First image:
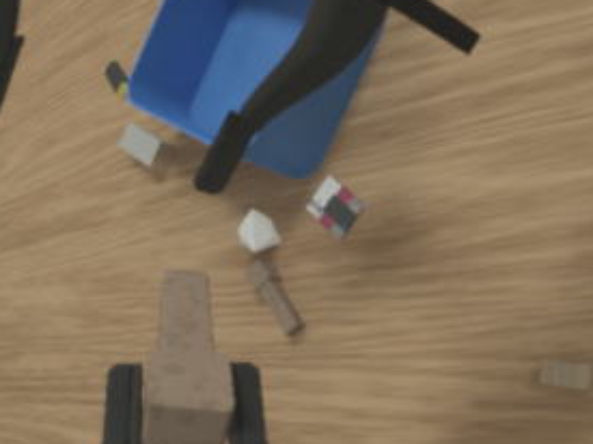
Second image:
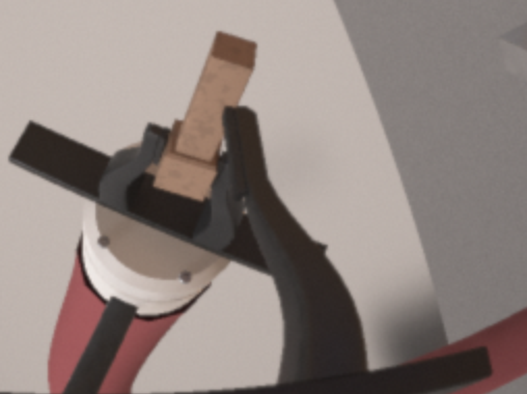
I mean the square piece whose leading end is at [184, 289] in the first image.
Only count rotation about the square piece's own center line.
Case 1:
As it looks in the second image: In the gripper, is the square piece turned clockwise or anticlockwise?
Anticlockwise
